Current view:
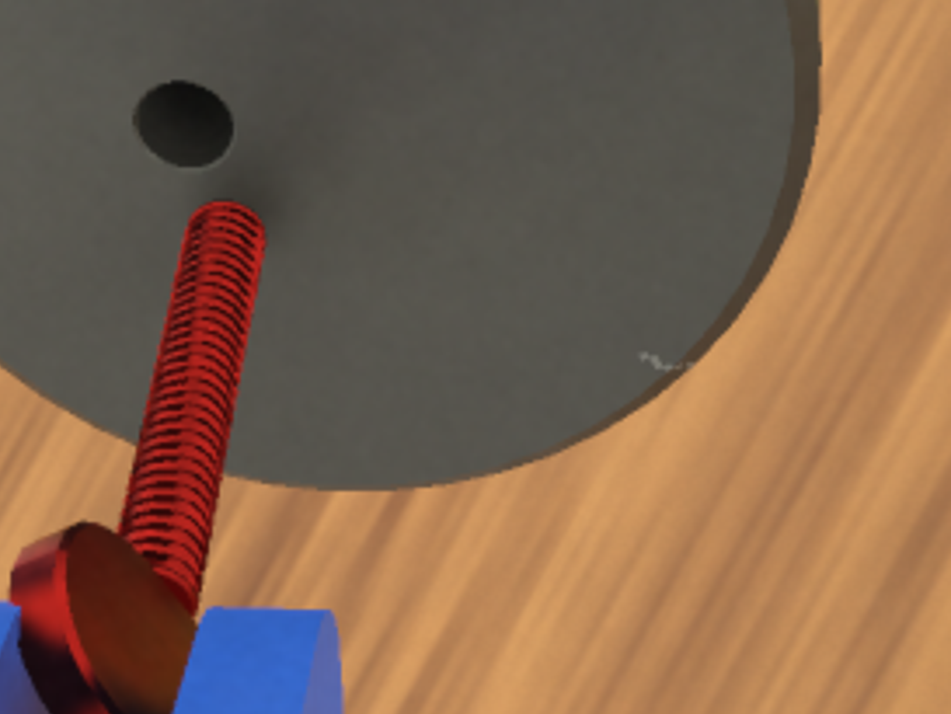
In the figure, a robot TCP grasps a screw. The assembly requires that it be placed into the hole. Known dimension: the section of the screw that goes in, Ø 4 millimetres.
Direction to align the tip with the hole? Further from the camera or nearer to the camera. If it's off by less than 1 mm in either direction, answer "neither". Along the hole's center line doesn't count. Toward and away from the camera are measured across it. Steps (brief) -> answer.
Tip at (226, 232), hole at (184, 127)
Gap along the axis ≈ 0.2 mm
Pushed straight in, it lands at (227, 230)
Its miss has a component of 85.0 px further from the camera
Scale that way ≈ 17.81 px/mm
Offset = 85.0 / 17.81 = 4.8 mm
Answer: nearer
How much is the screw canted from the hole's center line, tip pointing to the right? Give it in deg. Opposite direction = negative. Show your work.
Tip at (226, 232)
30 mm back along its center line: (145, 626)
If it were straight, that would be at (119, 616)
The difference has a component of 27.6 px to the right
At about 24.95 px/mm, that's 27.6 / 24.95 = 1.1 mm
Its back end leans asin(1.1 / 30) = 2° that way, so its tip points to the left
Answer: -2
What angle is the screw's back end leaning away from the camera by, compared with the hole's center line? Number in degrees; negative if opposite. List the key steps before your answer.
If it were straight, the screw would be seen about 32° from end-on
It's seen about 33° from end-on
Its back end leans 33 - 32 = 1° further from the camera, so its tip points nearer to the camera
Answer: +1
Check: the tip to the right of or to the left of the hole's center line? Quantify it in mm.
right, 3.3 mm
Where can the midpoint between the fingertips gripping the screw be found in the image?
(140, 660)
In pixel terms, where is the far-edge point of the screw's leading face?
(217, 264)
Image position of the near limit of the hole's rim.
(196, 86)
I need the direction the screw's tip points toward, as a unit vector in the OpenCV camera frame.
[0.01, -0.65, 0.76]
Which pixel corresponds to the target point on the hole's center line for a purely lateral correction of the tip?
(184, 129)
